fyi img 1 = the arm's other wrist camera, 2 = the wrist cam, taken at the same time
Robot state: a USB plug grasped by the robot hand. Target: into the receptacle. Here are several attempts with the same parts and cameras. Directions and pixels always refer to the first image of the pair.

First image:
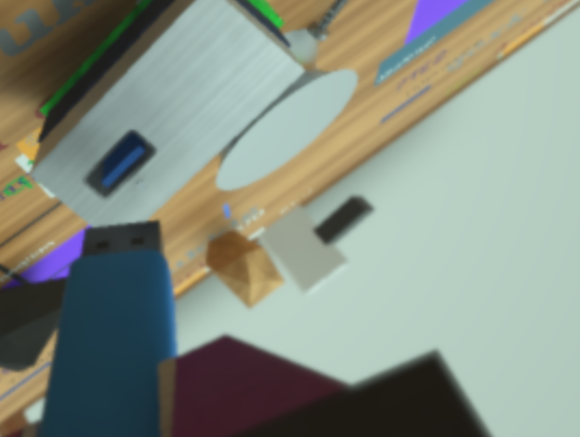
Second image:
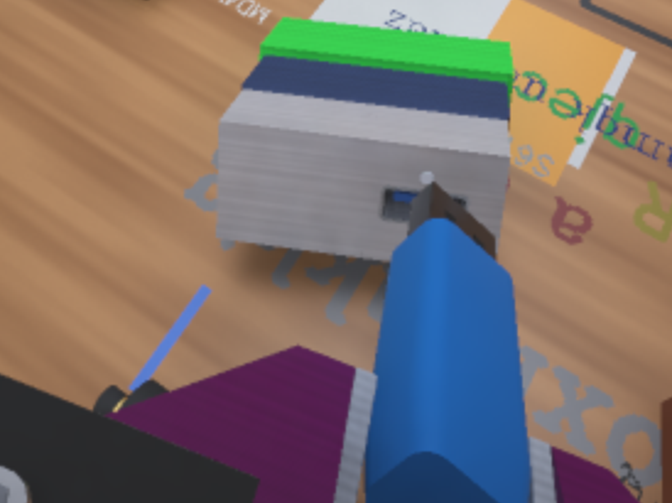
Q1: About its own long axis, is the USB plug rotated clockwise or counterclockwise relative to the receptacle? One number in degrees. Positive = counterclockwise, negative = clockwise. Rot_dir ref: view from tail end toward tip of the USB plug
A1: -38
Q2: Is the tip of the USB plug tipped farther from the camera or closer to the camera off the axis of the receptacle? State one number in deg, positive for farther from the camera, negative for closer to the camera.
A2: 0
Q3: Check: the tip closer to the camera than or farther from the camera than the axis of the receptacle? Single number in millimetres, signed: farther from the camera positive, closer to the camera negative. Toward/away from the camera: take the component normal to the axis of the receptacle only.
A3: 7
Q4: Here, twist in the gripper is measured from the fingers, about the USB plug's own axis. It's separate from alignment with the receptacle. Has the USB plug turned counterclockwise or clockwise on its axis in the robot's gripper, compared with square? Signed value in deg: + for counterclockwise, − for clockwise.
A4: -22
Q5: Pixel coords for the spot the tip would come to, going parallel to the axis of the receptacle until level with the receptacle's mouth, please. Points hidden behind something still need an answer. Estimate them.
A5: (125, 201)
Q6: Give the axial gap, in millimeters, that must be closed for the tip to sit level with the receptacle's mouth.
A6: 11 mm

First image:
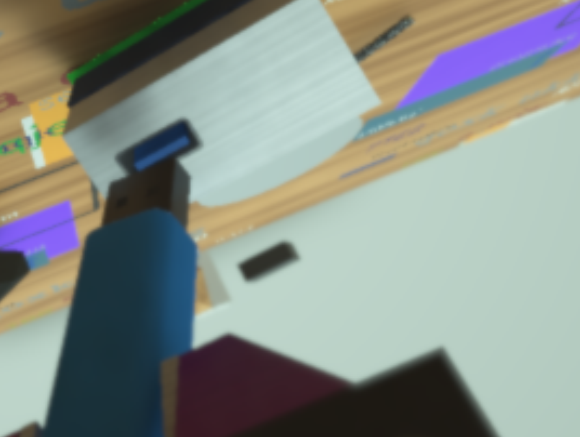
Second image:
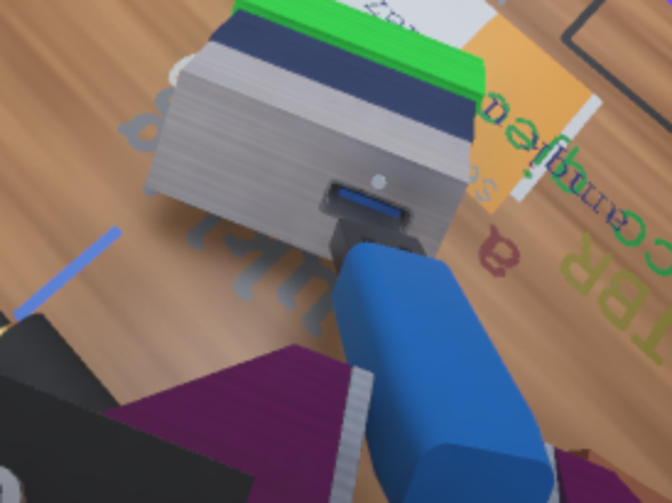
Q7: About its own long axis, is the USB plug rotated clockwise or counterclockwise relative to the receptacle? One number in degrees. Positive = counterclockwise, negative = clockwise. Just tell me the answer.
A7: 0
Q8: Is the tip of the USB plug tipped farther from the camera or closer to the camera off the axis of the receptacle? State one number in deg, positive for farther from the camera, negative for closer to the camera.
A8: -18
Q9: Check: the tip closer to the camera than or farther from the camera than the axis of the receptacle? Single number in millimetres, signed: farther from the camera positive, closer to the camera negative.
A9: 1
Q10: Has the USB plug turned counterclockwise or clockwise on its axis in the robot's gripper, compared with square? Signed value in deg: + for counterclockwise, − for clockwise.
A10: 2
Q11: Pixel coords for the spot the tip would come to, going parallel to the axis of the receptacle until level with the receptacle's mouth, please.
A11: (149, 159)
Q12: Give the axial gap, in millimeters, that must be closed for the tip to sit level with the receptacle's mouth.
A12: 7 mm

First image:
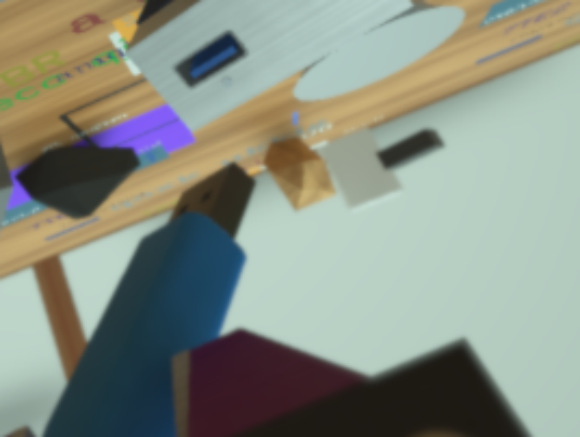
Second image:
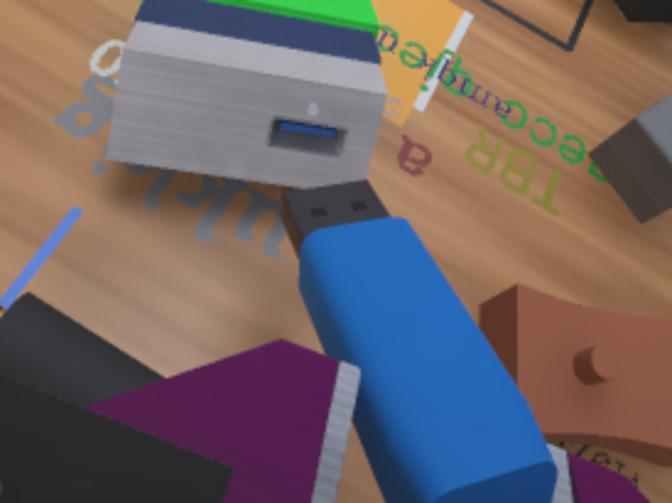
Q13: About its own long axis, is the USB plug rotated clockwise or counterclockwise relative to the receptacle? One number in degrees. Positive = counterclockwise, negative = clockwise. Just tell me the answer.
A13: 10
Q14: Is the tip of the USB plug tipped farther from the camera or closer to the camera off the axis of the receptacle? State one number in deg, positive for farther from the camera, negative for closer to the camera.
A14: -11
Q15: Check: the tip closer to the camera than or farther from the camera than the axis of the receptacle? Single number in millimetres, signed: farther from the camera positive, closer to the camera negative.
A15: 5
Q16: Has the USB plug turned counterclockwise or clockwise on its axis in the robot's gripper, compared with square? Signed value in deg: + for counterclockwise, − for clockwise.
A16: 18
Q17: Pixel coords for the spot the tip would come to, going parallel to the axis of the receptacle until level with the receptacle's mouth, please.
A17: (233, 89)
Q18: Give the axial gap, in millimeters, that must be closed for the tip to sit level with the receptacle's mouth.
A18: 31 mm

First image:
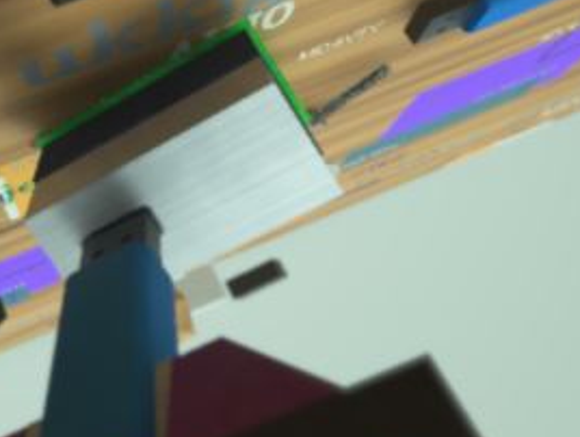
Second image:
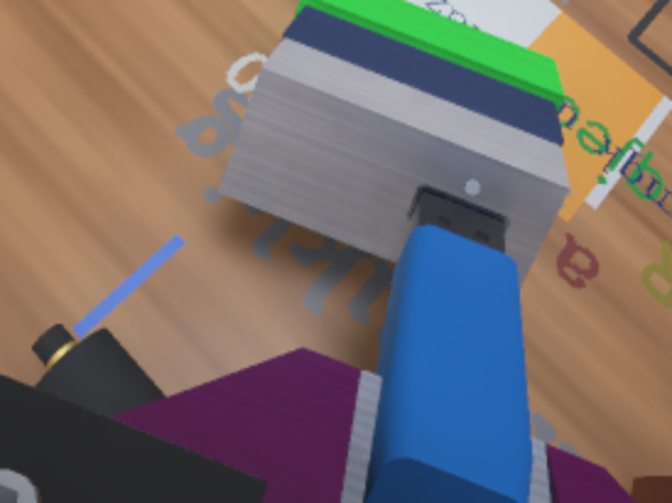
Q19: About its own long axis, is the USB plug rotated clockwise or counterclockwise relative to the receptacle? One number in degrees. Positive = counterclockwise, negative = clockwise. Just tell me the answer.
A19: 0
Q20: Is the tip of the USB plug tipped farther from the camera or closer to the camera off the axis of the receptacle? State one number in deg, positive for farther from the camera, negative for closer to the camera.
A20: 0
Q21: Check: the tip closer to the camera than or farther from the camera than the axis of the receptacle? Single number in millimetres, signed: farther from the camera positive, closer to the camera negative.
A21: 0
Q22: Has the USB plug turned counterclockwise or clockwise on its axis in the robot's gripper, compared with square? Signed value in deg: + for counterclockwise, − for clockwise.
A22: 0
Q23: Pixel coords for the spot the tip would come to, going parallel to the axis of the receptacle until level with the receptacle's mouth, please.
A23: (121, 237)
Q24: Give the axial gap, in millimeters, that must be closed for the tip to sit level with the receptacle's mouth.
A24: 0 mm

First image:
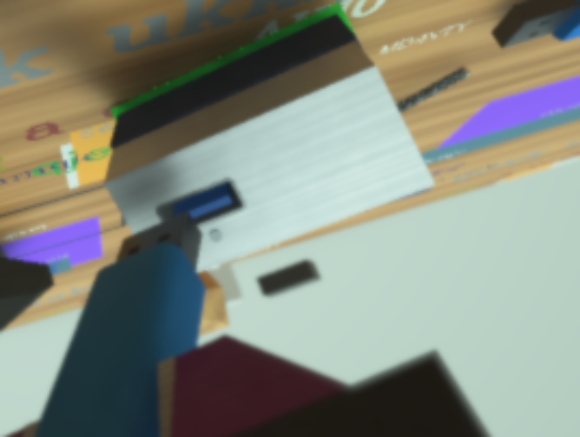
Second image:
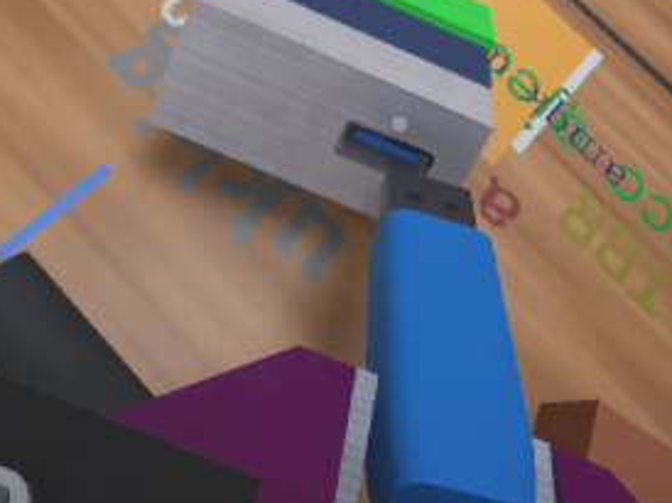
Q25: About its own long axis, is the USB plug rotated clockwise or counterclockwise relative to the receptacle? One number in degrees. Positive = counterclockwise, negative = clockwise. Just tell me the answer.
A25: 4
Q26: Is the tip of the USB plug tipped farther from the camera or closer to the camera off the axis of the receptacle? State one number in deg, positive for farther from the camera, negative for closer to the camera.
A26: -1
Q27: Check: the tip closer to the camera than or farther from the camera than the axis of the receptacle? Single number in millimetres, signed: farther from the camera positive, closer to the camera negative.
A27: 3
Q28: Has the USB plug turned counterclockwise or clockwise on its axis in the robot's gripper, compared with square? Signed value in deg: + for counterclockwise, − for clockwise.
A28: 0
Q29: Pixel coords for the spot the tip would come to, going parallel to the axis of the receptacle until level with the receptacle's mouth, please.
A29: (163, 221)
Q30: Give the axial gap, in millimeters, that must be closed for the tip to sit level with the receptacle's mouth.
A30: 4 mm

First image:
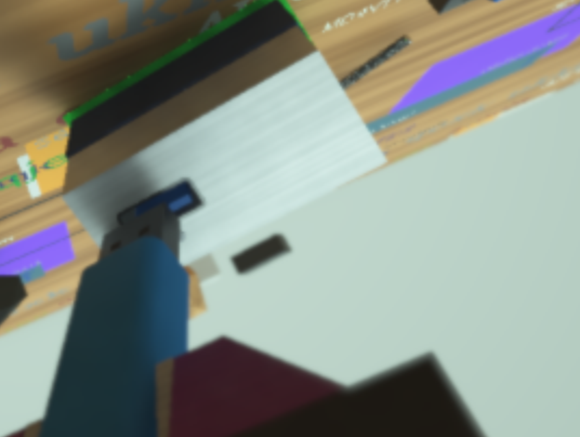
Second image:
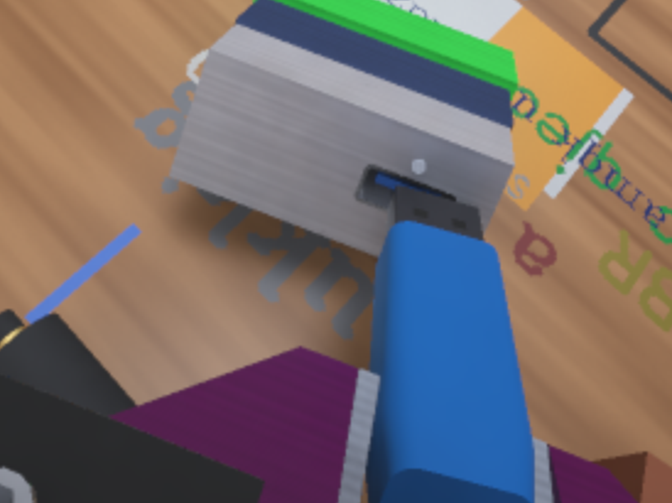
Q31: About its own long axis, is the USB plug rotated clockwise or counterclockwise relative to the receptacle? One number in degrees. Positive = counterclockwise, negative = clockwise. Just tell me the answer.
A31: 3
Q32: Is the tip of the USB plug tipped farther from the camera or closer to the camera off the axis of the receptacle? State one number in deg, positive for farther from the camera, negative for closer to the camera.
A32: -1
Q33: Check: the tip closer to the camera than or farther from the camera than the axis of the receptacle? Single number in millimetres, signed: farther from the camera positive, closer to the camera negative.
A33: 2
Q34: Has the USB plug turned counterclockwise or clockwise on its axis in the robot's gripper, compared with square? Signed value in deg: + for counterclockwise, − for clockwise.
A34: 3
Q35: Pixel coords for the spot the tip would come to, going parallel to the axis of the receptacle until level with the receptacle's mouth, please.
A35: (141, 224)
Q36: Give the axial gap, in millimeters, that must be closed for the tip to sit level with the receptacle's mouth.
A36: 1 mm
